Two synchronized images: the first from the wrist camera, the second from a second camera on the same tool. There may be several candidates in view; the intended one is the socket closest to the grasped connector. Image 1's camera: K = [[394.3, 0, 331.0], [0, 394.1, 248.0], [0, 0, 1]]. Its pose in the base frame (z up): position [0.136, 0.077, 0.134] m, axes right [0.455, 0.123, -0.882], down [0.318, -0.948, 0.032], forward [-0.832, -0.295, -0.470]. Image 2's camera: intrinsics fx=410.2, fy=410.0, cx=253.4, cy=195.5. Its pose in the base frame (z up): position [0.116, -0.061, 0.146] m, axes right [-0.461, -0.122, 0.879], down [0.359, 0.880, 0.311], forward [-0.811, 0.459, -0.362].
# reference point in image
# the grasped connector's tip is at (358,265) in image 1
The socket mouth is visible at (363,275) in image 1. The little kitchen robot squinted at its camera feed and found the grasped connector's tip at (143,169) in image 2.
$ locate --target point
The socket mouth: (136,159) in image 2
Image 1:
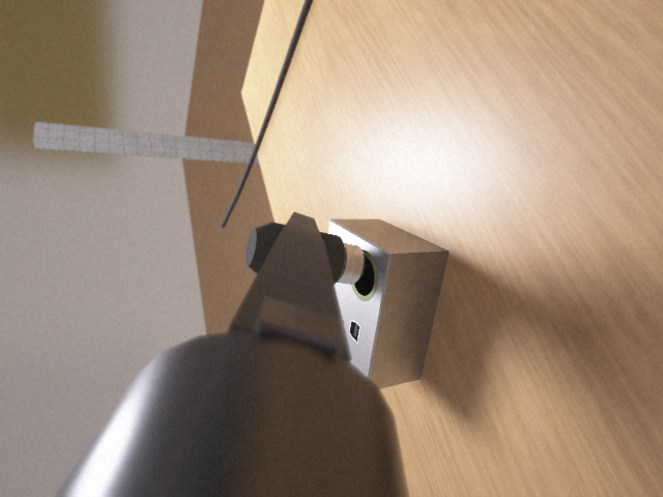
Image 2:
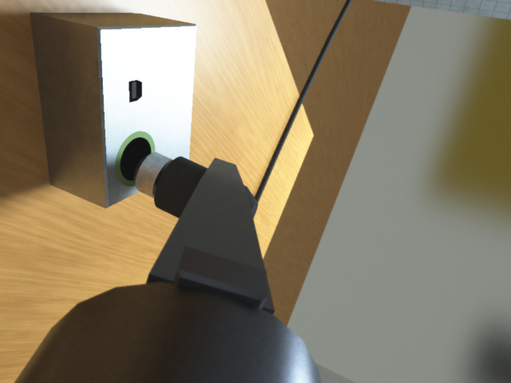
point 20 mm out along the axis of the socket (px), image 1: (325,278)
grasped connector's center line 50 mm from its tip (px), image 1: (254,247)
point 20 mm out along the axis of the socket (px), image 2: (174,172)
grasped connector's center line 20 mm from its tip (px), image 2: (182,188)
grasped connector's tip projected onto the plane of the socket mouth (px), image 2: (138,167)
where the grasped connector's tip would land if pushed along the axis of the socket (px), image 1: (362,265)
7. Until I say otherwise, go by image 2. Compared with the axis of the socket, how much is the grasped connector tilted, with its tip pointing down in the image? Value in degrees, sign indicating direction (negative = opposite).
-5
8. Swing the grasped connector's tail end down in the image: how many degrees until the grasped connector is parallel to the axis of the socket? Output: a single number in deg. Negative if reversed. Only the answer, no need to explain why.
-5
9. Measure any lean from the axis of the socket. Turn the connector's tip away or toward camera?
away
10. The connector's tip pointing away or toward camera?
toward
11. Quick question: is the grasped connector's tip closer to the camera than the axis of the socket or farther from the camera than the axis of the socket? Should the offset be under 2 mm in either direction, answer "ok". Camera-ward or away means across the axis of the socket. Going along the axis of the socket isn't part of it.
farther
